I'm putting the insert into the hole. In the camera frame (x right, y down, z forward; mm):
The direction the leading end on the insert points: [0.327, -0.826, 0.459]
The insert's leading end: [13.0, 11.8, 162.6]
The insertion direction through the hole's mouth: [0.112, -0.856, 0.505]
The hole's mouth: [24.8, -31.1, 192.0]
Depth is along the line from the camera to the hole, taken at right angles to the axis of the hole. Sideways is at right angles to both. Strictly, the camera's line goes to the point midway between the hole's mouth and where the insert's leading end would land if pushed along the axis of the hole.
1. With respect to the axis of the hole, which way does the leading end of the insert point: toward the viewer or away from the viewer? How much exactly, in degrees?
toward, 1°
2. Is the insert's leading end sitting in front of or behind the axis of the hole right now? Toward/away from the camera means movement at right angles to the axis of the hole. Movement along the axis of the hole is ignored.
in front
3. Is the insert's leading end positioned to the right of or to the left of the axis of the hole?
left
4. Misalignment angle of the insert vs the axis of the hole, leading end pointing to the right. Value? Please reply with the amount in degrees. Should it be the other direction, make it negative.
13
